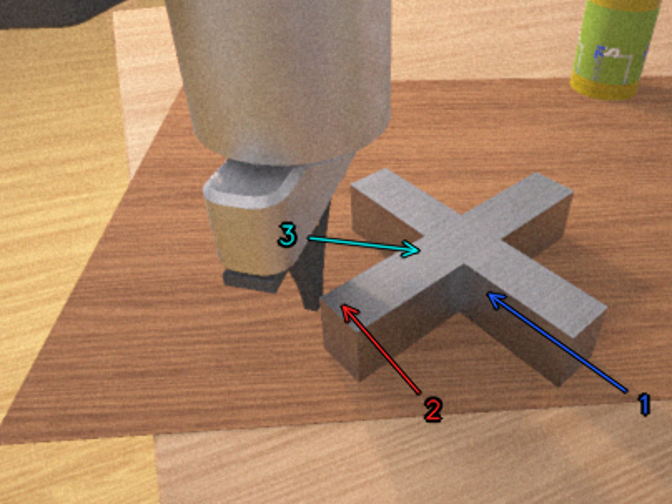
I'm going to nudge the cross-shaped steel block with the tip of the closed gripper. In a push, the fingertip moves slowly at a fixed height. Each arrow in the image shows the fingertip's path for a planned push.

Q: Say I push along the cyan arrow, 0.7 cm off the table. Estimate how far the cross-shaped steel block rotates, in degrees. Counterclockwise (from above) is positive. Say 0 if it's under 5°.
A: -15
